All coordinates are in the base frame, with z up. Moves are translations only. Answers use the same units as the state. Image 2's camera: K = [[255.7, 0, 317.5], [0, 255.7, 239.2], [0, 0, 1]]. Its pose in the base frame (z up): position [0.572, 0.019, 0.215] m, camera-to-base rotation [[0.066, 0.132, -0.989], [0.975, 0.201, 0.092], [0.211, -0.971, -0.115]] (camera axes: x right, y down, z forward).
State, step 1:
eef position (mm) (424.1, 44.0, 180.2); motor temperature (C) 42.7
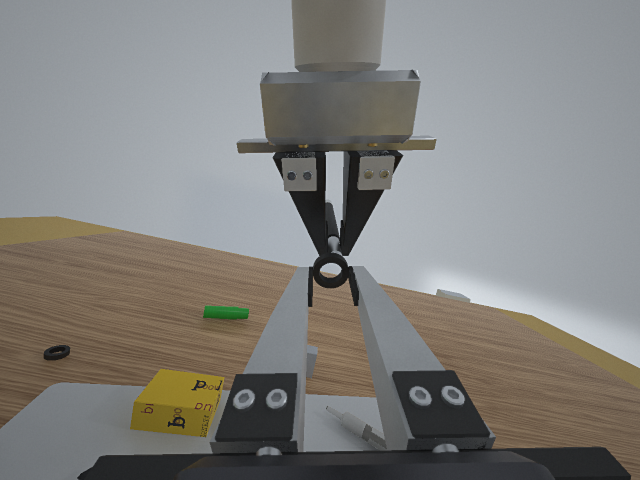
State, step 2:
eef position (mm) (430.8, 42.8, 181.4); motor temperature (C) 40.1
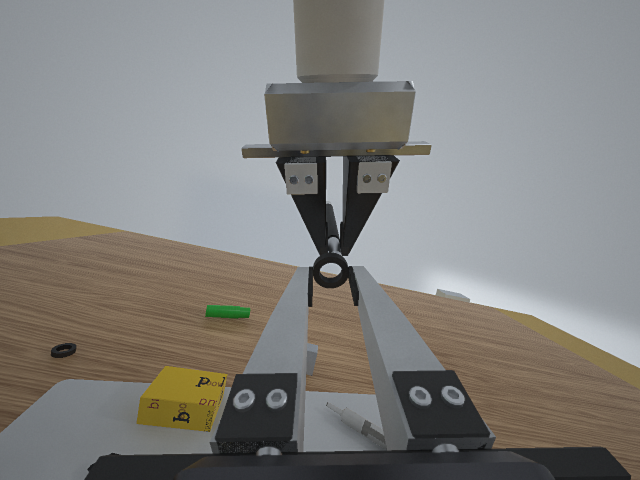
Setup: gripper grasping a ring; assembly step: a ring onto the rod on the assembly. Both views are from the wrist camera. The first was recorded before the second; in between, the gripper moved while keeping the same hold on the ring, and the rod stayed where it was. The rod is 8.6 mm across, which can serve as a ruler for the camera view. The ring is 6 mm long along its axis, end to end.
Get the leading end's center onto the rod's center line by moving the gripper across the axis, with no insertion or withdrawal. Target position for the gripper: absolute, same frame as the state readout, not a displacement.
(430.2, 47.8, 179.3)

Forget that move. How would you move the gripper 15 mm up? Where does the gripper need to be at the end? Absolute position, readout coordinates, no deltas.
(430.8, 42.8, 196.4)
